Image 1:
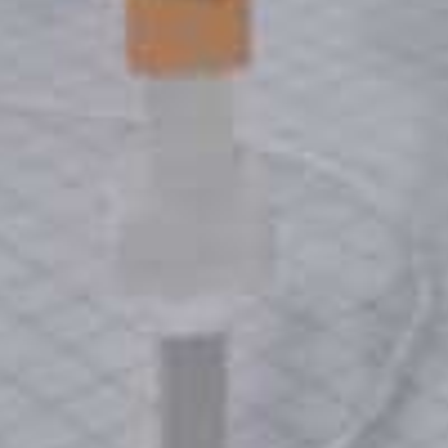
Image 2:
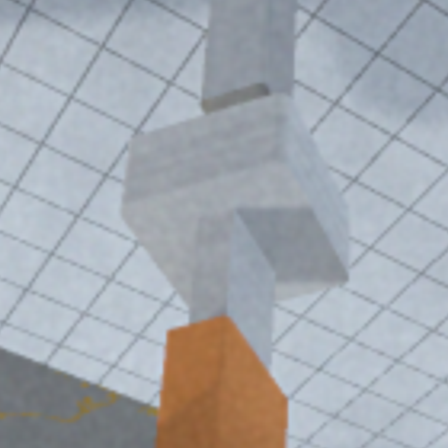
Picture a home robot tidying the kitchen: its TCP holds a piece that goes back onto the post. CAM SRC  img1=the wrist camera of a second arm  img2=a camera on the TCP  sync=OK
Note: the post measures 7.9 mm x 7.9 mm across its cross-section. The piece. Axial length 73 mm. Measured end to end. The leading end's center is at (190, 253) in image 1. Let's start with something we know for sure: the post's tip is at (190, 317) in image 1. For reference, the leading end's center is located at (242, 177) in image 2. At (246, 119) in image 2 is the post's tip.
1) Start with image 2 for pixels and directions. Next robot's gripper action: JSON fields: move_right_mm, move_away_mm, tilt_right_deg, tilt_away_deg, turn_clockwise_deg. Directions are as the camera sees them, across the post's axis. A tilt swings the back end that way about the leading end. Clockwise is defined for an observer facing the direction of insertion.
{"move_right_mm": -0.1, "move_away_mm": 0.0, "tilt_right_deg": 0, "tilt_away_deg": 0, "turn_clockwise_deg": 0}
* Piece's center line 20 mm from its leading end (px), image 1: (188, 103)
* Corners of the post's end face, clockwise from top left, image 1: (155, 302), (219, 298), (225, 332), (160, 337)
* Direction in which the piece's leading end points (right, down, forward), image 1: [-0.02, 0.94, 0.33]
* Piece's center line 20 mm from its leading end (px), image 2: (232, 323)
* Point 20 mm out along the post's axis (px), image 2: (236, 255)
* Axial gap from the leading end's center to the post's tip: 8.8 mm
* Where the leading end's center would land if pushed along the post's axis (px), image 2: (246, 119)
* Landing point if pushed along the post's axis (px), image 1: (190, 317)
